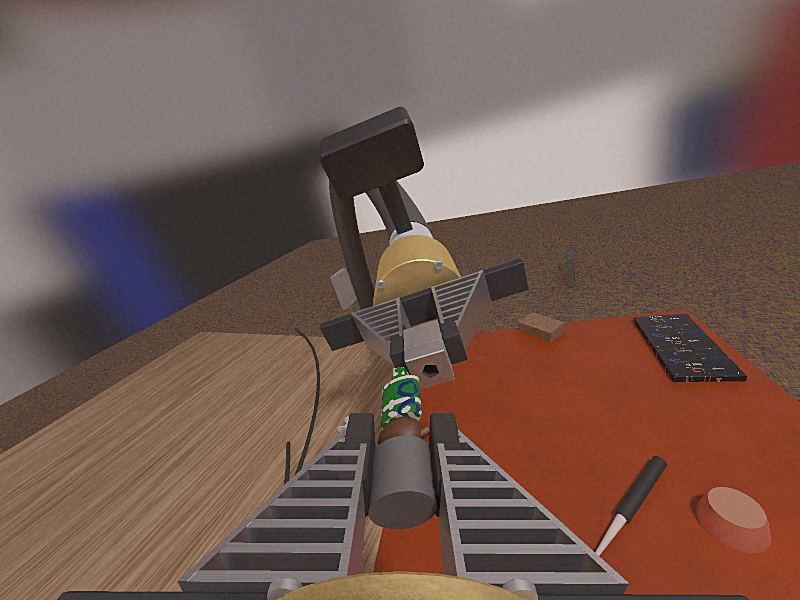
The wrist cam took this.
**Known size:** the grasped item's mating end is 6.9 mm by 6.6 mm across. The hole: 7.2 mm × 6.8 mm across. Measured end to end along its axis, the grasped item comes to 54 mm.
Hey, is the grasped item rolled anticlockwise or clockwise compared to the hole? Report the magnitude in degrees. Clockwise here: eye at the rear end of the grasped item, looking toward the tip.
9 degrees anticlockwise

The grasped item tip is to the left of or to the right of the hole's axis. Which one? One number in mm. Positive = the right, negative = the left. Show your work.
Tip at [400, 373], hole at [430, 371]
Gap along the axis ≈ 0.2 mm
Pushed straight in, it lands at [400, 372]
Its miss has a component of 30.3 px to the left
Scale that way ≈ 2.46 px/mm
Offset = 30.3 / 2.46 = 12.3 mm
=> -12.3
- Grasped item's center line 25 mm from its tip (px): [401, 421]
